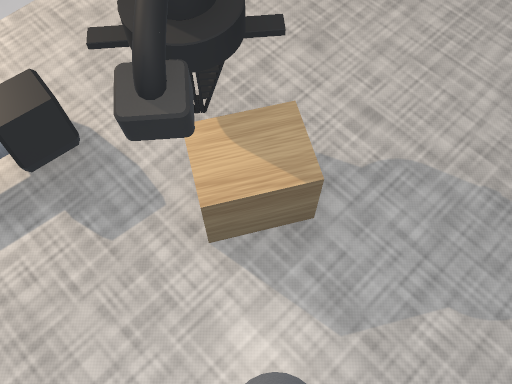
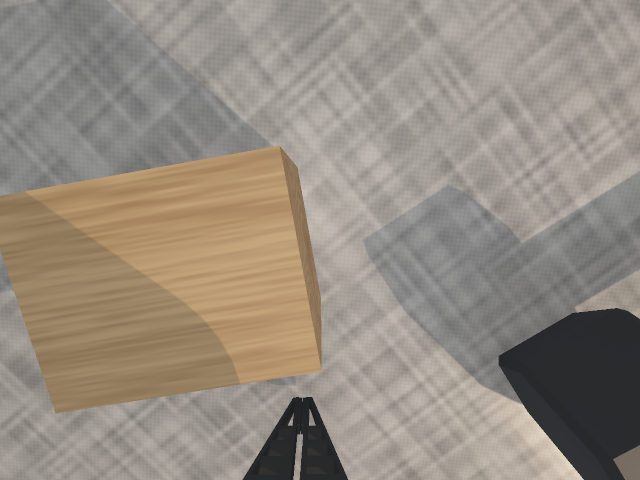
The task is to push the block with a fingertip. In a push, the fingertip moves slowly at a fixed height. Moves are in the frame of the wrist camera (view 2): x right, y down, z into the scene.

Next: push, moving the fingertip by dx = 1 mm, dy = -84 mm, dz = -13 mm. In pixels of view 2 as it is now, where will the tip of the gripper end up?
(302, 231)

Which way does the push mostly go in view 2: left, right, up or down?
up

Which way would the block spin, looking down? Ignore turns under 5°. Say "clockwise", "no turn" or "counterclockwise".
counterclockwise
